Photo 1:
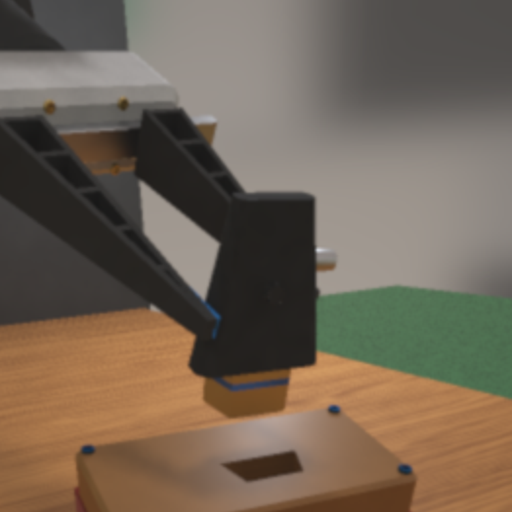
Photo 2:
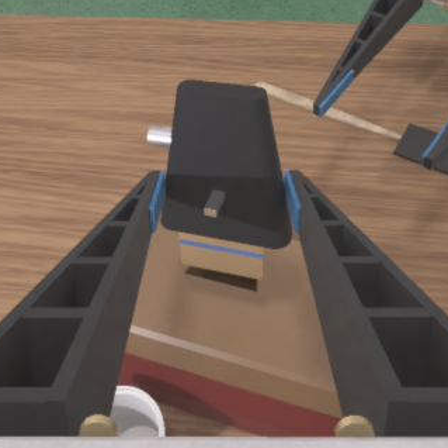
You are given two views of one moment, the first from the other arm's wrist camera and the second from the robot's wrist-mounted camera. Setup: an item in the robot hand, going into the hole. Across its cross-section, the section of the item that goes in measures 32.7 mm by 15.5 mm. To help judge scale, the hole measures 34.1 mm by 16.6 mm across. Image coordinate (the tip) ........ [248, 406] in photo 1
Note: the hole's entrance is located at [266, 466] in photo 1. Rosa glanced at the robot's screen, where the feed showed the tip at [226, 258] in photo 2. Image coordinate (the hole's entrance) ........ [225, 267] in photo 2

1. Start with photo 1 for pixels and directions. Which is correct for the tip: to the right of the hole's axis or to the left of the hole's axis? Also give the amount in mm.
Left, 9 mm
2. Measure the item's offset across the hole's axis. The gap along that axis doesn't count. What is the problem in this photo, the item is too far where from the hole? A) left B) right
A
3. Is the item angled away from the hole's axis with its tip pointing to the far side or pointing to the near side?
Far side
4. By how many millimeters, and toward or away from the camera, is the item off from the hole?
9 mm away from the camera.
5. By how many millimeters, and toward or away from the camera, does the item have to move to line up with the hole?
9 mm toward the camera.
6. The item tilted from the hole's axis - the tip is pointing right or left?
Left
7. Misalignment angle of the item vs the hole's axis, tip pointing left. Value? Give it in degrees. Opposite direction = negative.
4
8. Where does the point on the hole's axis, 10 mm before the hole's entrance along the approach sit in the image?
[268, 444]
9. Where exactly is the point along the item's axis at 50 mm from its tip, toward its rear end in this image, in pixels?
[264, 277]
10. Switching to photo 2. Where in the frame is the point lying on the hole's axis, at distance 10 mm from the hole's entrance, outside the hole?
[225, 253]
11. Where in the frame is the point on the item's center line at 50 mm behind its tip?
[223, 156]
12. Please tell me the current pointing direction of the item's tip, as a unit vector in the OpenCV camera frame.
[0.03, 0.80, 0.59]
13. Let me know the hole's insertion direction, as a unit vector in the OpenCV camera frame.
[0.02, 0.76, 0.65]
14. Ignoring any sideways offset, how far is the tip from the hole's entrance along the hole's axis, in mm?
22 mm
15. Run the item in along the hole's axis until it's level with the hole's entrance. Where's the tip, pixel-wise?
[226, 291]
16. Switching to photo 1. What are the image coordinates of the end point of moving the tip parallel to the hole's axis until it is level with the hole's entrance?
[245, 454]
